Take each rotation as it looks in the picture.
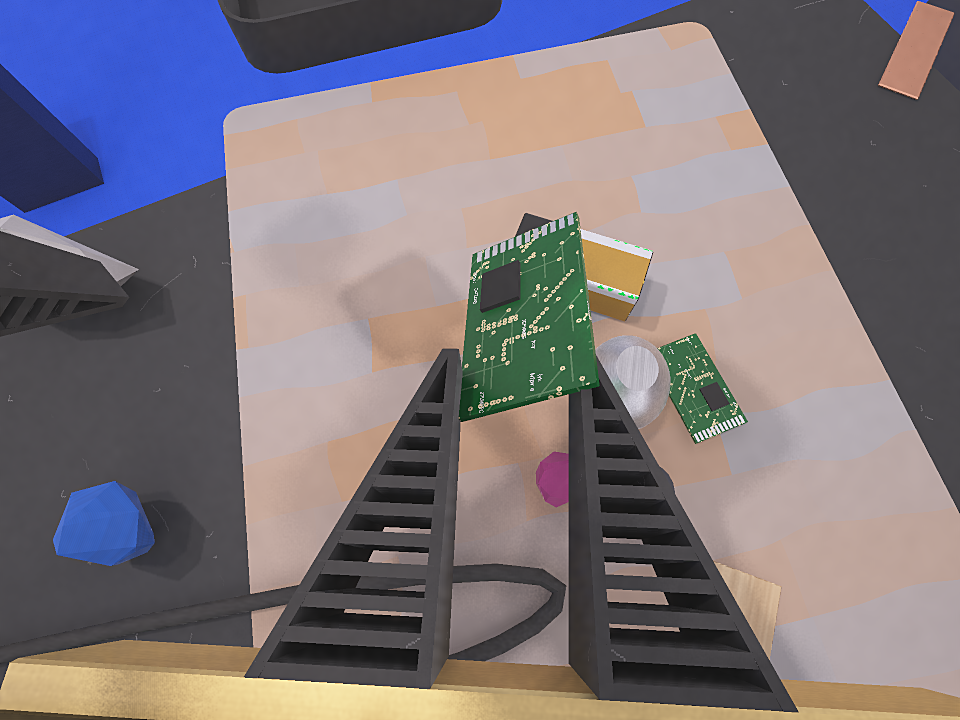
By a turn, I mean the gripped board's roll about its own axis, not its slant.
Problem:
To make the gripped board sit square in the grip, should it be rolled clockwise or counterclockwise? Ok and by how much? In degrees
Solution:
28.3° clockwise

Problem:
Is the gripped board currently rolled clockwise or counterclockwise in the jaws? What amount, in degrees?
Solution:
28.3° counterclockwise
